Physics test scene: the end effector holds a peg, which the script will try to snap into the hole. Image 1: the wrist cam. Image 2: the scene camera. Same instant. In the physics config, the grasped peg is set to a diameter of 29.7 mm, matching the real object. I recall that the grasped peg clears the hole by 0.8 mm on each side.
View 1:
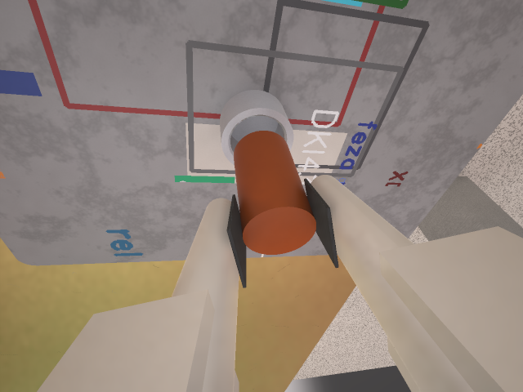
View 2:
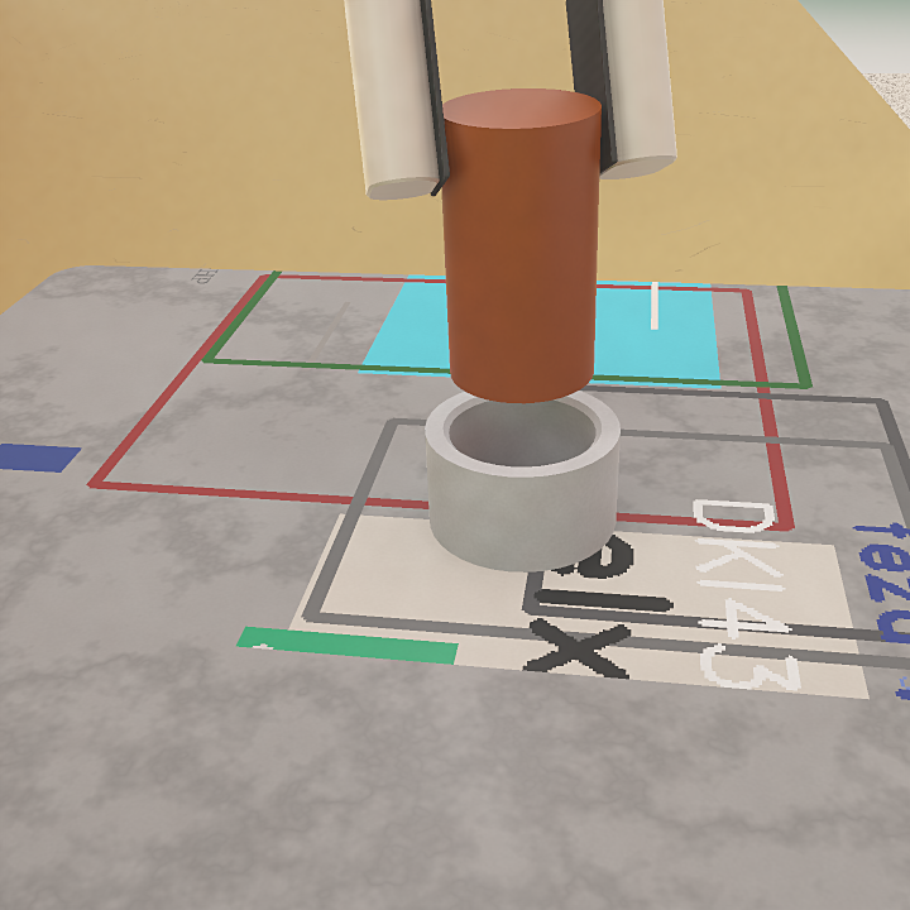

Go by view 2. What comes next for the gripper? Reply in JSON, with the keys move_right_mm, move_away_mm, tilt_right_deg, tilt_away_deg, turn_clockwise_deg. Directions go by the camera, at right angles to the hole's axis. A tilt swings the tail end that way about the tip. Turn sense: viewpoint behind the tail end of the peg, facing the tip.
{"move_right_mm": 0.1, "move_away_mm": -0.4, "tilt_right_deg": 0, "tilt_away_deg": 0, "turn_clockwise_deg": 0}
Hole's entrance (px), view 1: (258, 142)
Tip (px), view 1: (261, 155)
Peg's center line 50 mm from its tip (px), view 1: (278, 226)
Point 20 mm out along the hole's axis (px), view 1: (263, 163)
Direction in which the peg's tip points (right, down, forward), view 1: [-0.14, -0.69, 0.71]
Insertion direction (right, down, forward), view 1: [-0.15, -0.68, 0.72]
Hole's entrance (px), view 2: (522, 426)
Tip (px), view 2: (521, 369)
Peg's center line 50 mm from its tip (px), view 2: (519, 124)
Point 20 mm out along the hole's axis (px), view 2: (522, 339)
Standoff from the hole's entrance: 13 mm
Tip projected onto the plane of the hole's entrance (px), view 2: (521, 425)
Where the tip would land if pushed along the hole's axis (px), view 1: (257, 141)
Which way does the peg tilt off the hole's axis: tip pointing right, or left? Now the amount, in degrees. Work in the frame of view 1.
Right, 1 degree
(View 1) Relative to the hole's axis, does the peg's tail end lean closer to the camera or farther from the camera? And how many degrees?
0 degrees
